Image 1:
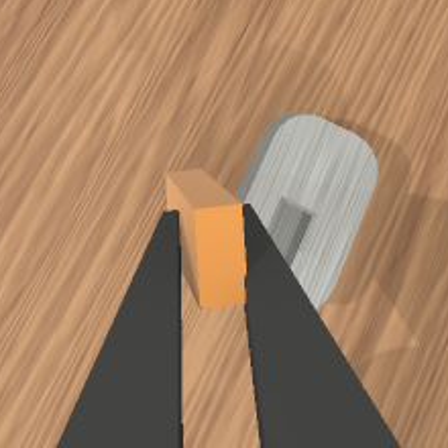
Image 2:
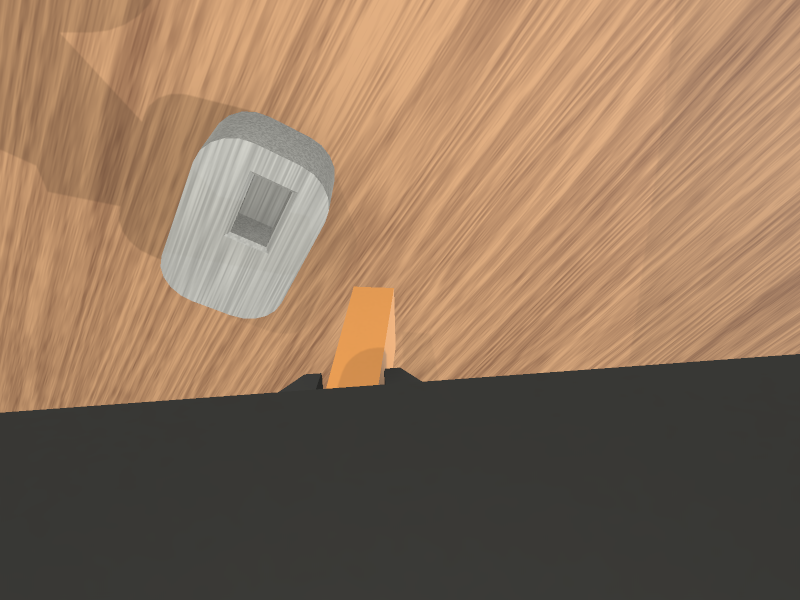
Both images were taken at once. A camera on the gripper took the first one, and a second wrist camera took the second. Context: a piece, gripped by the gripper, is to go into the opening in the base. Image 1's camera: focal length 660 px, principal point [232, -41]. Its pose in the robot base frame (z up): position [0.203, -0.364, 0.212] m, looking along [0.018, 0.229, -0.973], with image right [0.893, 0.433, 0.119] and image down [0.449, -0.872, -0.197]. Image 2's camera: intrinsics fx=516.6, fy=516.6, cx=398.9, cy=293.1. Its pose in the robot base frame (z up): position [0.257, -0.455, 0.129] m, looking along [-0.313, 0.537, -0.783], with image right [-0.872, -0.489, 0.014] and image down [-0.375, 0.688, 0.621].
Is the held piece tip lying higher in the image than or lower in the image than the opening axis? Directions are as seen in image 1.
Higher
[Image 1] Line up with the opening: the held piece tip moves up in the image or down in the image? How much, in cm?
Down, 1.28 cm
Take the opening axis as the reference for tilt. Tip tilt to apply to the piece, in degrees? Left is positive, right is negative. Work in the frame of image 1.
-5.8°
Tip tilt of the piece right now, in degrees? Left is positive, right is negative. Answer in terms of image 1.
+5.8°
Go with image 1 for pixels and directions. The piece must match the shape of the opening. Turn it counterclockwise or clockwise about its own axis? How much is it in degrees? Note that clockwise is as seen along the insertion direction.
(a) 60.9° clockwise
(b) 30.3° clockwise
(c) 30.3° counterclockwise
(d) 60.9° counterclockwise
b
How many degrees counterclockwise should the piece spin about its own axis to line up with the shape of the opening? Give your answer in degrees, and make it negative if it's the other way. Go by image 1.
-30.3
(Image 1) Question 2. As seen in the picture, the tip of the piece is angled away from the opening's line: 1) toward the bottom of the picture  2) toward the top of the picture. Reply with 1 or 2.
2
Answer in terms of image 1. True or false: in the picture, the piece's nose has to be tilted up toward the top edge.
False
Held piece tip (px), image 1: [185, 206]
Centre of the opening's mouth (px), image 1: [285, 239]
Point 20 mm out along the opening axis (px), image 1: [301, 256]
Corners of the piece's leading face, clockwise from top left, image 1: [165, 172], [201, 168], [205, 241], [169, 246]
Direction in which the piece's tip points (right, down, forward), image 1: [-0.22, 0.16, 0.96]
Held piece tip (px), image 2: [375, 318]
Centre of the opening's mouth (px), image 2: [259, 214]
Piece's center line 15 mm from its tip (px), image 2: [366, 363]
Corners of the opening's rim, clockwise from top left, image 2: [253, 176], [291, 194], [265, 249], [229, 234]
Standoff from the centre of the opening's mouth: 2.23 cm
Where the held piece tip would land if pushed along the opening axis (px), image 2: [377, 262]
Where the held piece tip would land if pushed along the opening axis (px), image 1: [181, 193]
